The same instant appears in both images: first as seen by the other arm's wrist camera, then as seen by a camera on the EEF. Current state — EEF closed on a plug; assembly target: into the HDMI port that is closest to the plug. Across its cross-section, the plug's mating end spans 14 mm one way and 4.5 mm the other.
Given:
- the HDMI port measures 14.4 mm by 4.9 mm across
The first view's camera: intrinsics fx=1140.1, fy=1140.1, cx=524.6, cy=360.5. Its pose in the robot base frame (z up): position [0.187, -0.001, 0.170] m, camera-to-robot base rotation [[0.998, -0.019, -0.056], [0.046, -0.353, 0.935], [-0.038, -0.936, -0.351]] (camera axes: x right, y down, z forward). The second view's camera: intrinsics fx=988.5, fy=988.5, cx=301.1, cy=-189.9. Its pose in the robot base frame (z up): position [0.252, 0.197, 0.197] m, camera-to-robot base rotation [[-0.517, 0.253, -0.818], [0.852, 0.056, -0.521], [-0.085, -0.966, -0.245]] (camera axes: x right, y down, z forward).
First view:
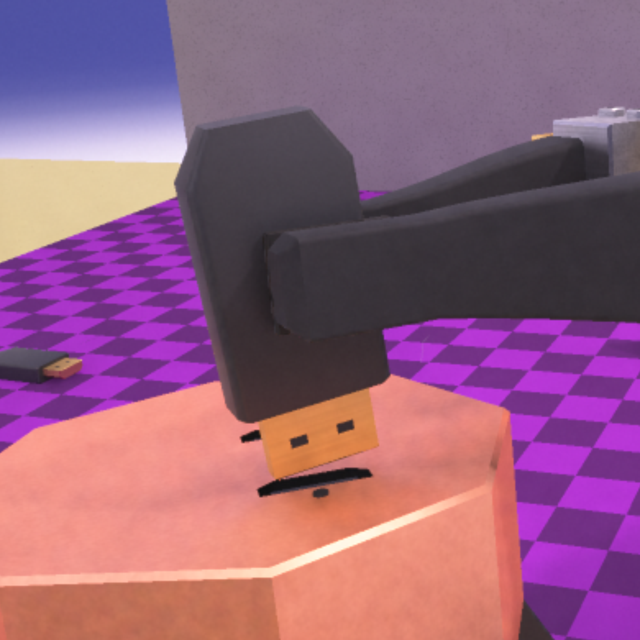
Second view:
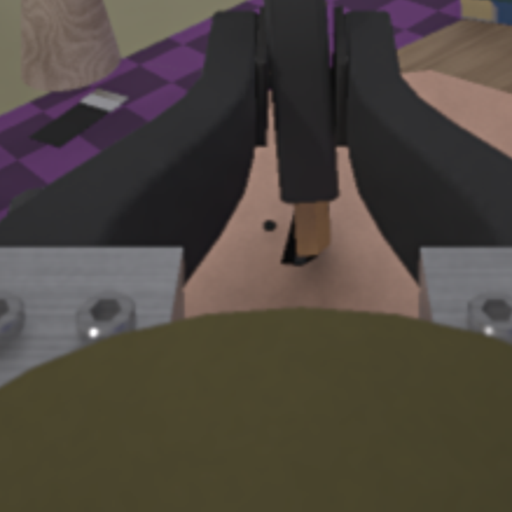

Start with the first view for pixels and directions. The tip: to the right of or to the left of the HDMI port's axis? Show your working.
Tip at (322, 457), HDMI port at (314, 480)
Gap along the axis ≈ 2.3 mm
Pushed straight in, it lands at (324, 474)
Its miss has a component of 11.0 px right
Scale that way ≈ 7.93 px/mm
Offset = 11.0 / 7.93 = 1.4 mm
Answer: right
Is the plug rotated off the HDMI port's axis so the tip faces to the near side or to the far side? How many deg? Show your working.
If it were straight, the plug would be seen about 70° from end-on
It's seen about 65° from end-on
Its rear end leans 70 - 65 = 5° to the near side, so its tip points to the far side
Answer: 5 degrees to the far side
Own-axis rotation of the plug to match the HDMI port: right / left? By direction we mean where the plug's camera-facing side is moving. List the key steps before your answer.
Across its tip, its midline runs from (270, 475) to (373, 441)
Matched to the HDMI port, that would run from (268, 471) to (375, 444)
So it's rolled about 9° right
Answer: left
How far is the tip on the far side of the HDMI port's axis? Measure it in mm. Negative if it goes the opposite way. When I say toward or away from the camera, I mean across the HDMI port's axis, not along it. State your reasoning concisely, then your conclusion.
The first view: tip at (322, 457), HDMI port at (314, 480)
The second view: tip at (314, 225), HDMI port at (306, 230)
Let g be the gap along the axis, d the offset away from the first view's camera, and s the offset to the right in the first view
s ≈ 1.4 mm
In the first view it looks 2.7 mm out along the axis: 0.94 g + 0.35 d = 2.7
In the second view it looks 1.1 mm across the axis (right is positive): 0.96 d - 0.27 s = 1.1
Solving: g = 2.3 mm, d = 1.5 mm
Answer: 1.5
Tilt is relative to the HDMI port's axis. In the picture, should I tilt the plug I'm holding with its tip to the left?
Yes
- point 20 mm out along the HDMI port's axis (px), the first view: (295, 328)
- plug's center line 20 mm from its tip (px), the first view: (293, 312)
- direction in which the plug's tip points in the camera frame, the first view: [0.11, 0.92, 0.37]
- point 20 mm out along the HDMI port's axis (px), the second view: (306, 105)
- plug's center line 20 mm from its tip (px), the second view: (304, 90)
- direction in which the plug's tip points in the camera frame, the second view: [0.07, 0.98, 0.17]
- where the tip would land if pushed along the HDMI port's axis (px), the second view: (314, 239)
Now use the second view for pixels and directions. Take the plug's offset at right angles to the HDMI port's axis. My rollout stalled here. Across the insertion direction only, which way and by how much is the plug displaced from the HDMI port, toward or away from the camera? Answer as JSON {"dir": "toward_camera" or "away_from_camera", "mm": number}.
{"dir": "toward_camera", "mm": 1.8}
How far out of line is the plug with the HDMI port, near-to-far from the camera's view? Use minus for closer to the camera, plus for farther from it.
-1.8 mm
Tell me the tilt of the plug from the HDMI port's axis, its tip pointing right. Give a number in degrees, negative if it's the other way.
4
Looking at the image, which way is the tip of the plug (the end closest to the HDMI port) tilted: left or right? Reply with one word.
right
